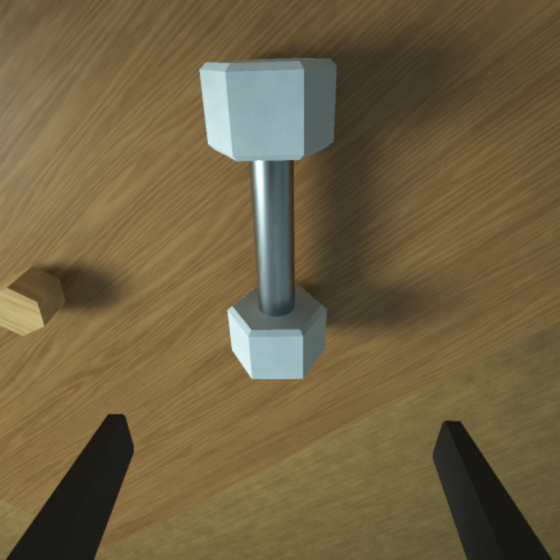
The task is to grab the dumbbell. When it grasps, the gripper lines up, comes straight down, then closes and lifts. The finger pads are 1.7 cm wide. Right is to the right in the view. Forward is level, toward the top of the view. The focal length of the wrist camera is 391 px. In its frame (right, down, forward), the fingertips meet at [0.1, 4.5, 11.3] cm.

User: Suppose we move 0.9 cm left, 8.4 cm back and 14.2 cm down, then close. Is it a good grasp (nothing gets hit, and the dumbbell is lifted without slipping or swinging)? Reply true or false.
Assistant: false

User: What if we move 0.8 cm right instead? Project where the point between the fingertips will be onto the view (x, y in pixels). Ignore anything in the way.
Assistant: [311, 434]

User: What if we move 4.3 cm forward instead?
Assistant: [283, 314]

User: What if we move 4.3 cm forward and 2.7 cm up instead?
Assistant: [281, 404]

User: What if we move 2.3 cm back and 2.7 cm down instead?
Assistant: [283, 414]

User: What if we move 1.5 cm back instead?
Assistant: [282, 467]

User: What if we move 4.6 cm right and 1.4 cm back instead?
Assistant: [432, 467]

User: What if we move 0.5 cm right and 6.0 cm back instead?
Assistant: [297, 542]

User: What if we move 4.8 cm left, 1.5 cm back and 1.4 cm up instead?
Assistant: [108, 510]
